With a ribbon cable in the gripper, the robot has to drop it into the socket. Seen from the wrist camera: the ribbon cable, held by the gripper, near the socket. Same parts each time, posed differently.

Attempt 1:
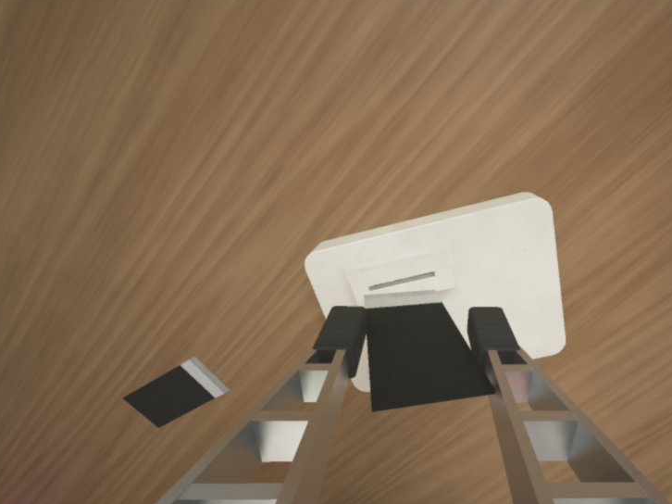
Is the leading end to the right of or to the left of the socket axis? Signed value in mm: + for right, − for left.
0.1

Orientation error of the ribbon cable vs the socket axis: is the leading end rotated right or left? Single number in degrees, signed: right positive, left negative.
-11
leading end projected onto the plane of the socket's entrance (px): (401, 281)

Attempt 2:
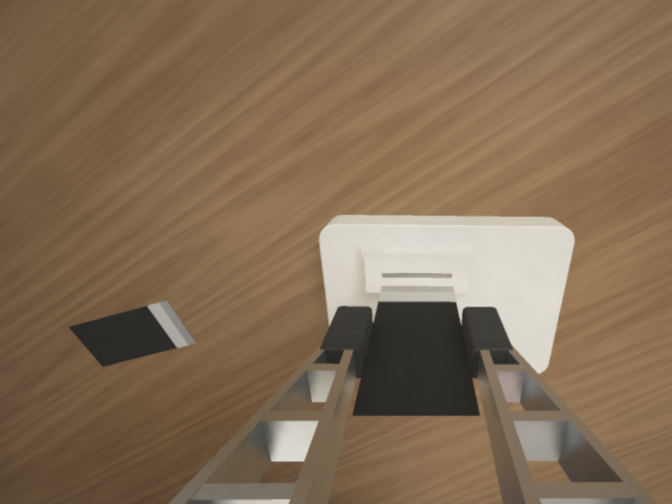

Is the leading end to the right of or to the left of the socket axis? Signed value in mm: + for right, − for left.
0.3

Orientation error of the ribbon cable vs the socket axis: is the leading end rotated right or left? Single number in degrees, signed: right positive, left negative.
0
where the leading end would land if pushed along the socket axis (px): (417, 276)

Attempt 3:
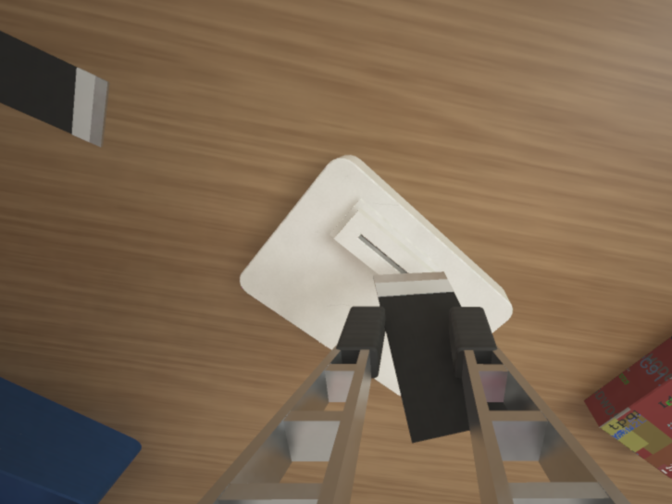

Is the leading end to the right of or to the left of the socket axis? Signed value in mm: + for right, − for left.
8.9

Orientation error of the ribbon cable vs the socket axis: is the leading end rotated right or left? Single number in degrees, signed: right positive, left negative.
-17
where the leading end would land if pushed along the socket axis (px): (410, 258)

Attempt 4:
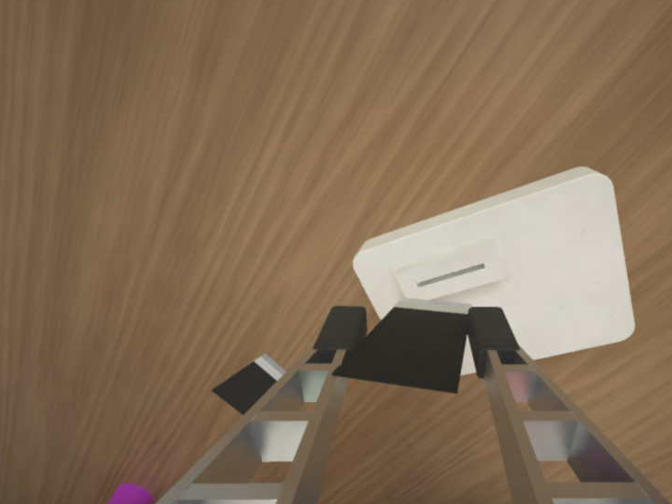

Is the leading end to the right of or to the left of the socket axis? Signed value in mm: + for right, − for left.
-4.1

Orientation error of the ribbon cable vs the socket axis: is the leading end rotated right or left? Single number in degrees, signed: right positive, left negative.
7
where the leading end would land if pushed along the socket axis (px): (437, 288)

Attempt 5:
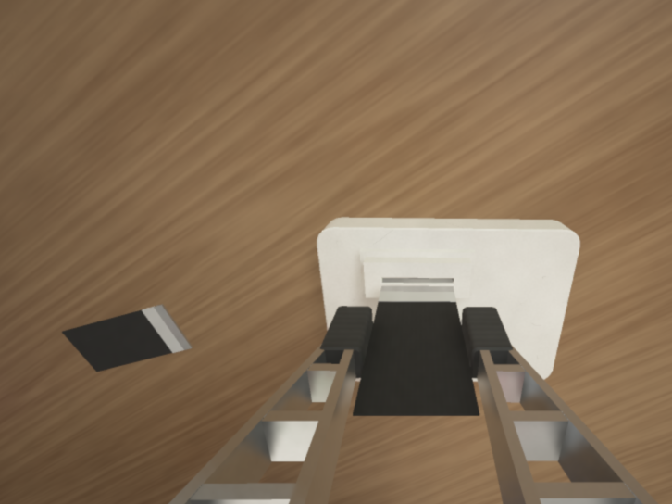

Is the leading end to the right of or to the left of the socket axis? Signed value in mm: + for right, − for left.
0.0

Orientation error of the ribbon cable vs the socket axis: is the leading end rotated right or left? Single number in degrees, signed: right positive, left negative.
0
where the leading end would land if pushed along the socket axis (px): (417, 280)

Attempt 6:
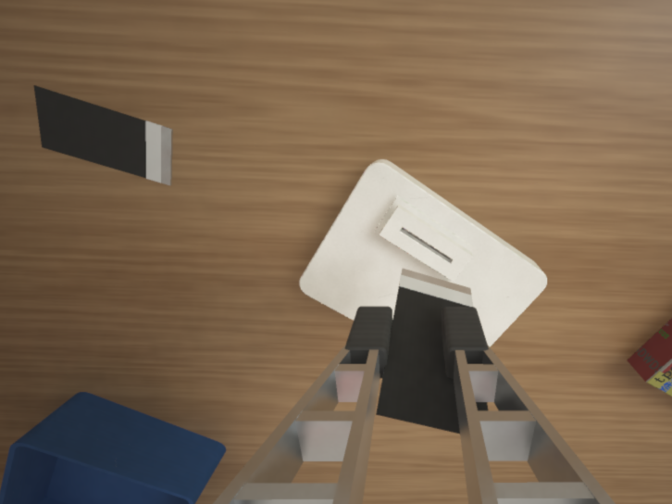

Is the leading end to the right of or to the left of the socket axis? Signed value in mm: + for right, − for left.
2.4

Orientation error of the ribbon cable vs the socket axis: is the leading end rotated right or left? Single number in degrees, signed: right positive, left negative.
4
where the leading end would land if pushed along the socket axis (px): (433, 250)

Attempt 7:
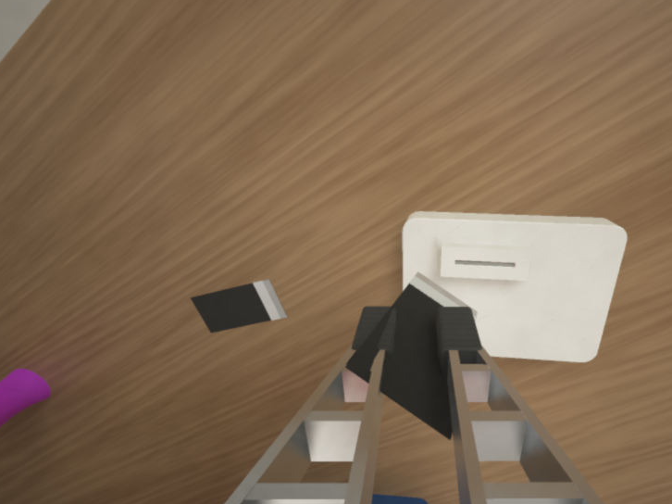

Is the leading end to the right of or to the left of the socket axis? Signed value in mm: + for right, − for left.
-15.3

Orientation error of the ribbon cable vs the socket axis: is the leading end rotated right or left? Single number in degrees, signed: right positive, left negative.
9
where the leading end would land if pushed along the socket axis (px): (448, 259)

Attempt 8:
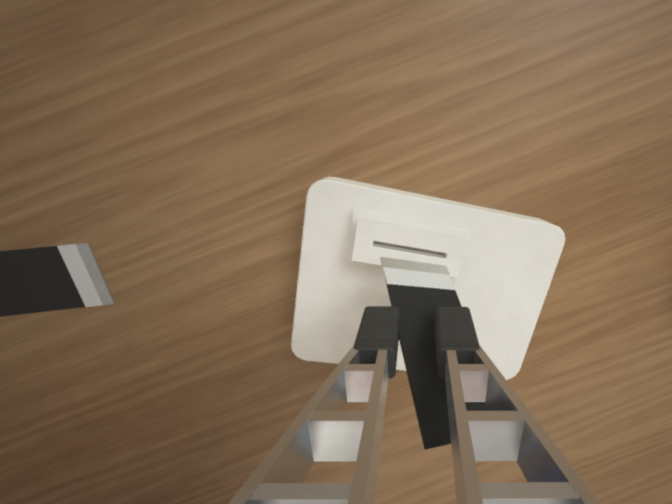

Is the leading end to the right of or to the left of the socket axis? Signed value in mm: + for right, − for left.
0.4

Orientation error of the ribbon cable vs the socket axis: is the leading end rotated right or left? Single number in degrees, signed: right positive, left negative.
-1
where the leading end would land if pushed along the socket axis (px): (413, 255)
